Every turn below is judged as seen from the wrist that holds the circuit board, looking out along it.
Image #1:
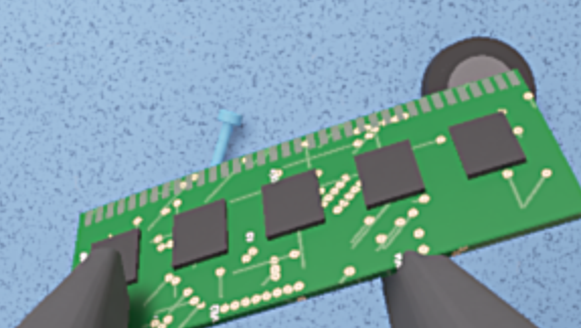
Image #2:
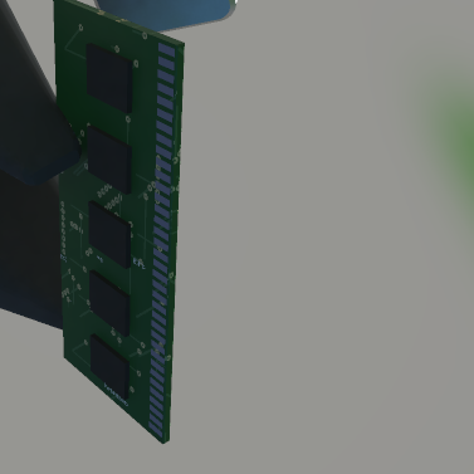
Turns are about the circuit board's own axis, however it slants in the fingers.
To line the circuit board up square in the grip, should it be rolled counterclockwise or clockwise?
Clockwise
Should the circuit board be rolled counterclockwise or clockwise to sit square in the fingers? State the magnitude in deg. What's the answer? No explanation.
Clockwise, 18°
